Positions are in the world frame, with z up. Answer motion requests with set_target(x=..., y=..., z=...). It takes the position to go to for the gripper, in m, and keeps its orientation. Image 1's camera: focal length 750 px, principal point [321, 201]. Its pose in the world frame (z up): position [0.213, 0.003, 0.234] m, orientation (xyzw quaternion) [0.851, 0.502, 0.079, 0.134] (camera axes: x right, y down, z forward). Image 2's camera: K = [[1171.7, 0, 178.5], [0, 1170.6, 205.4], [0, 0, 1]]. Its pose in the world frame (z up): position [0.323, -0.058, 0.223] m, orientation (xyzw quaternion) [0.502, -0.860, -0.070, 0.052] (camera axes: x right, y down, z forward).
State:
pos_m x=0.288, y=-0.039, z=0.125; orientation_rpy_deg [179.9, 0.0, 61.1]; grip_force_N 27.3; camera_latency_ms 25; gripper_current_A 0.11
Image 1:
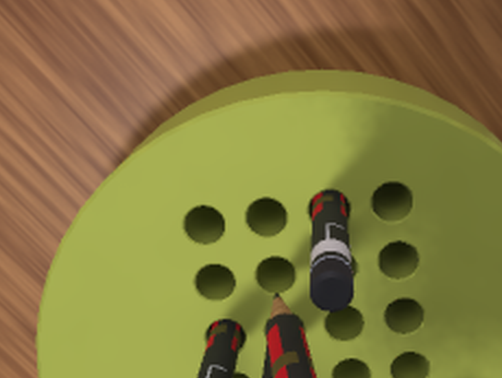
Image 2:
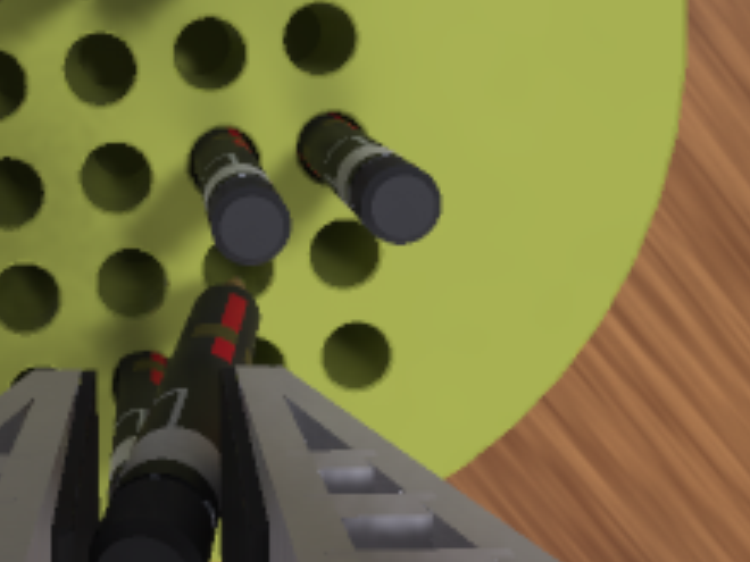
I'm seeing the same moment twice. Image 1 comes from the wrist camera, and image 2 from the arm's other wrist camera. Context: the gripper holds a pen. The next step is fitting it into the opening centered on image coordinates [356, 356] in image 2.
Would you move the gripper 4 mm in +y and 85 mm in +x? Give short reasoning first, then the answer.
Now at x=0.288, y=-0.039, z=0.125
Move by x=0.085, y=0.004, z=0.000
x: 0.288 + 0.085 = 0.373
y: -0.039 + 0.004 = -0.035
z: 0.125 + 0.000 = 0.125
Answer: set_target(x=0.373, y=-0.035, z=0.125)
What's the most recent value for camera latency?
25 ms
